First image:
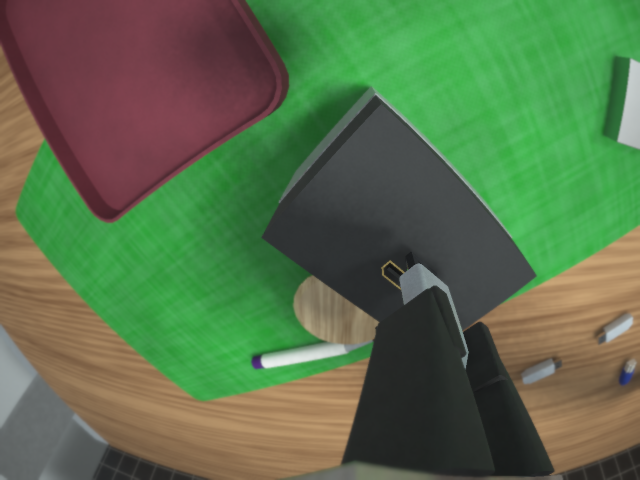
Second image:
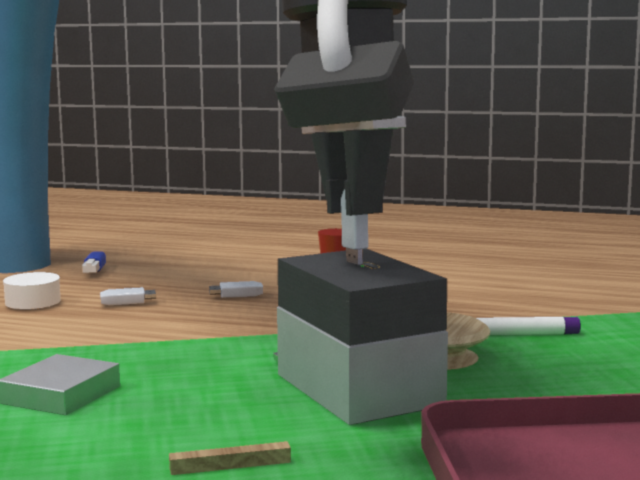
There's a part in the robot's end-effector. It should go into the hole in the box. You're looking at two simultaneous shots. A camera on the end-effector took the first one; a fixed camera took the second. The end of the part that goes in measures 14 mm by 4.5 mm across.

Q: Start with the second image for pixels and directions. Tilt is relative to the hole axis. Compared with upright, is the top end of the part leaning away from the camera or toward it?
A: away

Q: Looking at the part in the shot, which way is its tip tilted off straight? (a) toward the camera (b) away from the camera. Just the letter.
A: a

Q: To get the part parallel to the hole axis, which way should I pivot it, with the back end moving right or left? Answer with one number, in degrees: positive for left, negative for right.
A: -1

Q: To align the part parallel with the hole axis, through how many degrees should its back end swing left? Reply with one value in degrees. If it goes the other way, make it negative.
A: -1

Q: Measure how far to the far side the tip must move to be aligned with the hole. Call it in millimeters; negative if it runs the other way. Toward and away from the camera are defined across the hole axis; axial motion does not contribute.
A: 5

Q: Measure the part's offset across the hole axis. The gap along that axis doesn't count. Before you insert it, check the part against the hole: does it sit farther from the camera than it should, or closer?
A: Closer
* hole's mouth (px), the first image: [398, 278]
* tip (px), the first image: [419, 265]
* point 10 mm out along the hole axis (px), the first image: [401, 296]
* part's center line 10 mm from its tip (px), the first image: [424, 284]
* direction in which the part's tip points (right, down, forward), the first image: [0.07, -0.55, 0.83]
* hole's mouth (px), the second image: [370, 265]
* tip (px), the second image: [355, 262]
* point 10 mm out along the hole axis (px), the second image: [370, 248]
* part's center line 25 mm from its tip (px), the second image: [354, 218]
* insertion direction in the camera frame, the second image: [0.01, 0.98, 0.20]
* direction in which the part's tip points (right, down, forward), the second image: [0.03, 0.99, 0.14]
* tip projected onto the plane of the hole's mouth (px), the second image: [355, 267]
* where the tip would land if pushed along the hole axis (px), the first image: [418, 261]
